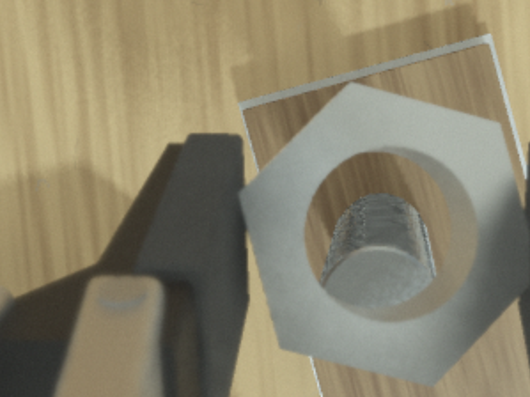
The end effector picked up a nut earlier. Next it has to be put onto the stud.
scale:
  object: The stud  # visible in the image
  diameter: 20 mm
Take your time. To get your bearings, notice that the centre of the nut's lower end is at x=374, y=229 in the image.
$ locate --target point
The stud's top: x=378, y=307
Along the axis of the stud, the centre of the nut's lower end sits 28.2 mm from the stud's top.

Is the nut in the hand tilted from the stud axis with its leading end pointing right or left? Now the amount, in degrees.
Left, 8°
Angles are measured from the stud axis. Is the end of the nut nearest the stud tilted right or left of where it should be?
left
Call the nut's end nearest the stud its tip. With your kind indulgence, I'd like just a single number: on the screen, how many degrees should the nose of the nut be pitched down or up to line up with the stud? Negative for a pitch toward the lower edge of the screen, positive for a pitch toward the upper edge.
+7°
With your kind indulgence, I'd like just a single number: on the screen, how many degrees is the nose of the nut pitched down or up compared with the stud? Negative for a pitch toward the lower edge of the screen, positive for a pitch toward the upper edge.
-7°
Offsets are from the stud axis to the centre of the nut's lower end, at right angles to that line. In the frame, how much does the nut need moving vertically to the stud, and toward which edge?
16.8 mm, toward the bottom edge
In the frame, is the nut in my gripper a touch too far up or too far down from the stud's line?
up
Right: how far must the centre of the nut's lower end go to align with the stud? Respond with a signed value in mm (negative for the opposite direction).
0.3
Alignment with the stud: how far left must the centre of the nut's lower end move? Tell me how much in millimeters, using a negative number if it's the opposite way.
-0.3
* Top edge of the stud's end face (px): x=378, y=250
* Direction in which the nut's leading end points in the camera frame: [-0.13, 0.06, 0.99]
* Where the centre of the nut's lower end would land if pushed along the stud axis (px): x=376, y=200
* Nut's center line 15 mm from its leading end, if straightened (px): x=372, y=249
